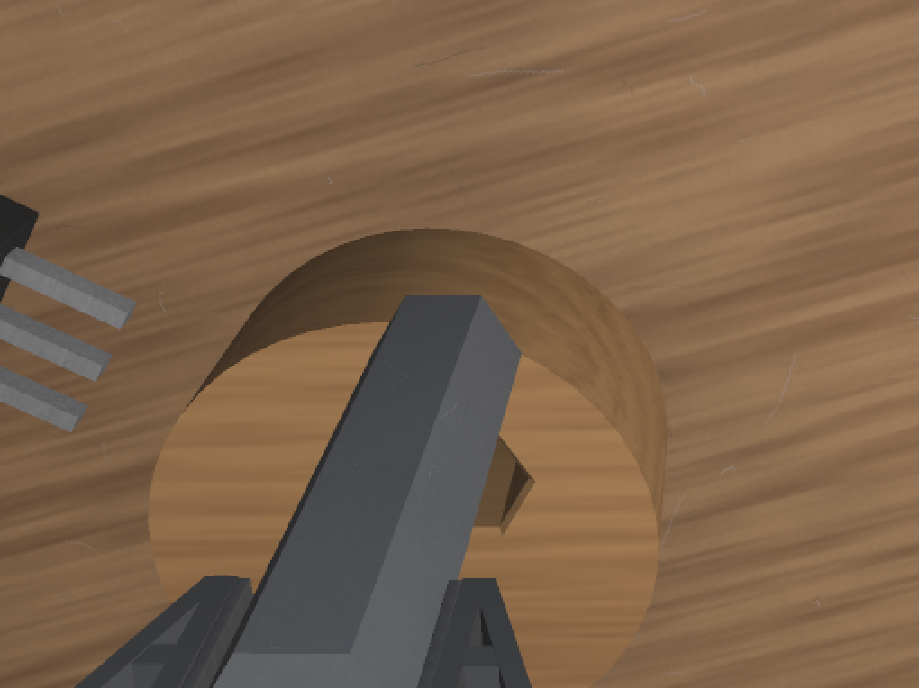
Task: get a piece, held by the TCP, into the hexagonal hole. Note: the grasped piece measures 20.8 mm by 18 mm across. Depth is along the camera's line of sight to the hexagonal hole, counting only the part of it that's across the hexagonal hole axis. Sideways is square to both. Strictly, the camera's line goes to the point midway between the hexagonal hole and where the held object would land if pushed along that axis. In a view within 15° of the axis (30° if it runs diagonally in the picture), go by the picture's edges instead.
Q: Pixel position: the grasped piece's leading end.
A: [447, 352]

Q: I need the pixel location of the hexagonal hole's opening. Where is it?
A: [460, 482]

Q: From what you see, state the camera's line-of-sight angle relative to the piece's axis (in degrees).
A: 34°

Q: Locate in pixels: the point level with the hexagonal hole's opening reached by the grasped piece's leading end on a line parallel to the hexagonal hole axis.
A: [467, 301]

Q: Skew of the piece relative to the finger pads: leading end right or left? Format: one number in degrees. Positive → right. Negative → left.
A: 0

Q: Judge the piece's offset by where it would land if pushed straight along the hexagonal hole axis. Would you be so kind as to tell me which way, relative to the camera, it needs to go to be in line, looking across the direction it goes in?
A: Away from the camera

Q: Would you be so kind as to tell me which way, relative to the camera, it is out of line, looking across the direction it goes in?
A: Toward the camera

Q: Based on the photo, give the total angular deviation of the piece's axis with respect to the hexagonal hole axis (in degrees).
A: 0°
